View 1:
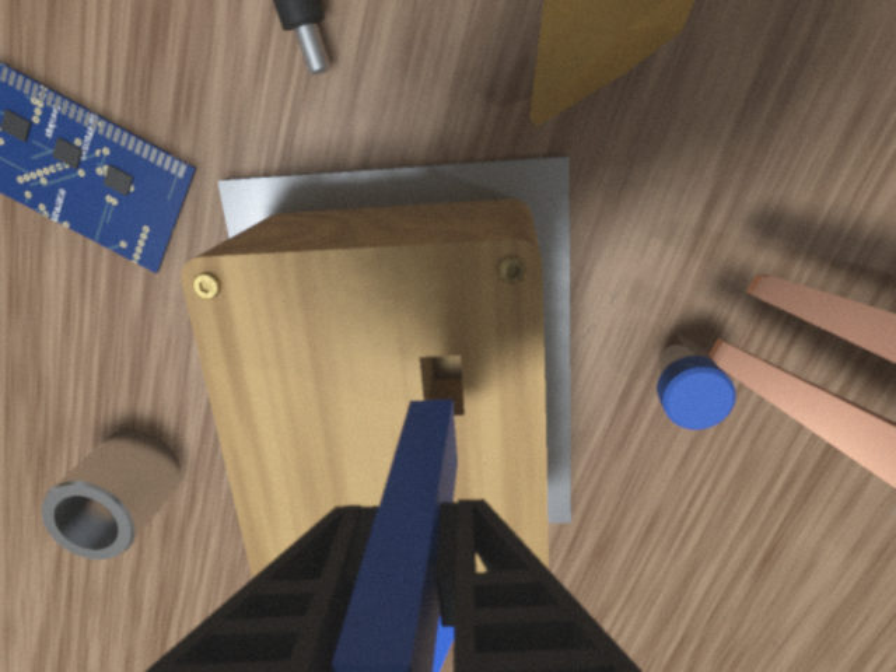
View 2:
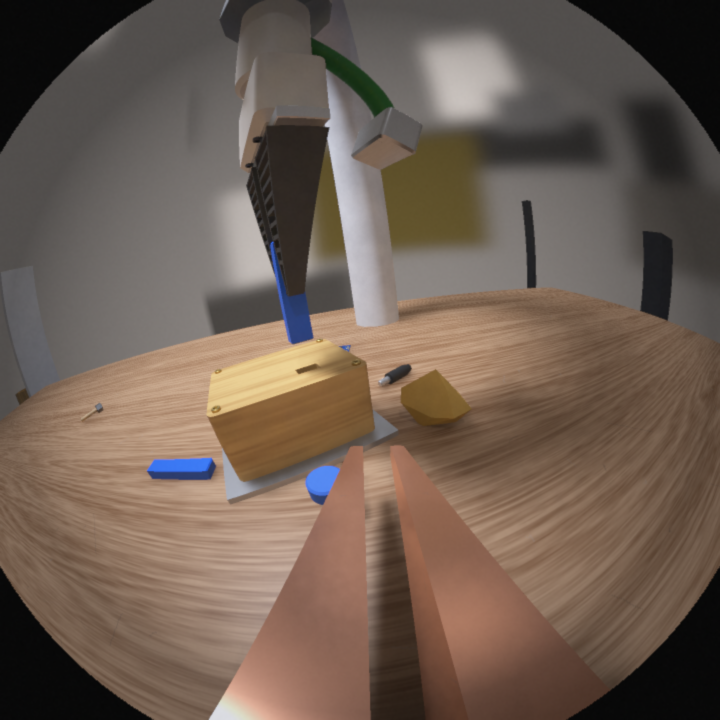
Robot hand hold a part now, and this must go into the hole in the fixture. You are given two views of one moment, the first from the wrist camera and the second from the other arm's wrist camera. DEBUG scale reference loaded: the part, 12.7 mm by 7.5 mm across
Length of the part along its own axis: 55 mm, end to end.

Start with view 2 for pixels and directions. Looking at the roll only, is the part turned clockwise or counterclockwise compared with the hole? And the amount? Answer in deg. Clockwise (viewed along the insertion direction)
0°
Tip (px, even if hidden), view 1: [434, 429]
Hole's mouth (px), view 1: [442, 386]
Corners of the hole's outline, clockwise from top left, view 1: [419, 356], [460, 355], [464, 415], [425, 416]
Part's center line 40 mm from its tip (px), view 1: [400, 600]
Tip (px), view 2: [301, 340]
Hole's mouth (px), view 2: [307, 368]
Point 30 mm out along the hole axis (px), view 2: [296, 317]
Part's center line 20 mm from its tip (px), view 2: [294, 305]
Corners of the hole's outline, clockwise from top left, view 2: [294, 369], [316, 363], [320, 367], [298, 374]
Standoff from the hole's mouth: 16.9 mm
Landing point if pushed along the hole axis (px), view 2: [307, 368]
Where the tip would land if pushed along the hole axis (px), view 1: [443, 387]
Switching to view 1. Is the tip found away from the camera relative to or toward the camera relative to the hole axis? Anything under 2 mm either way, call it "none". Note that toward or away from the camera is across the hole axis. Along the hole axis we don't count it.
none
